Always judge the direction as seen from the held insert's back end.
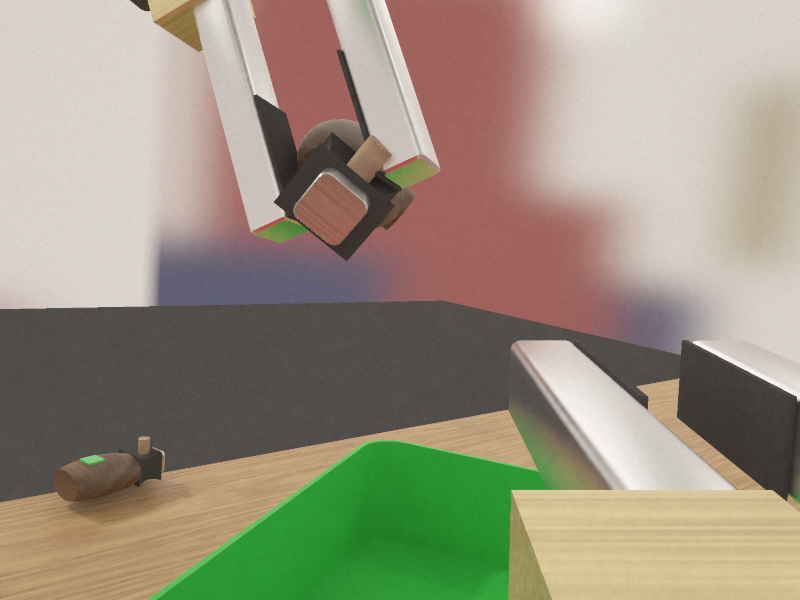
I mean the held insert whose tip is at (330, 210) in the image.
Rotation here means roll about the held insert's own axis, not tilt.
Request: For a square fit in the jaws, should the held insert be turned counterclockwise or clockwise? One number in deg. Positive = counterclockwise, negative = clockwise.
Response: 23.7
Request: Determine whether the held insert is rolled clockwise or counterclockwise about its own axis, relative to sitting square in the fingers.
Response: Clockwise
